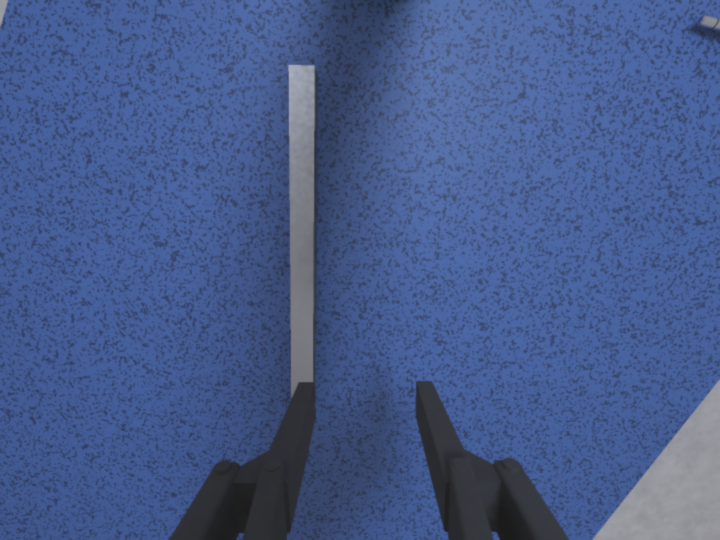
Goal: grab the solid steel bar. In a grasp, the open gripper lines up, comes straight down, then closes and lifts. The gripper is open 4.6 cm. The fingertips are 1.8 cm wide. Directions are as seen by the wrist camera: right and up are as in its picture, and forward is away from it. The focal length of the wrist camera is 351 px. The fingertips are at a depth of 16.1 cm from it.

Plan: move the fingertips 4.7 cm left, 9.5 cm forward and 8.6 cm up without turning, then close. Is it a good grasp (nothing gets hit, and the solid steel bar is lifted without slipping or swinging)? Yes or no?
Yes

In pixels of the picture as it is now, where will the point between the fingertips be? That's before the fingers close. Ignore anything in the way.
(298, 233)

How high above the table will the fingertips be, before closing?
1.2 cm
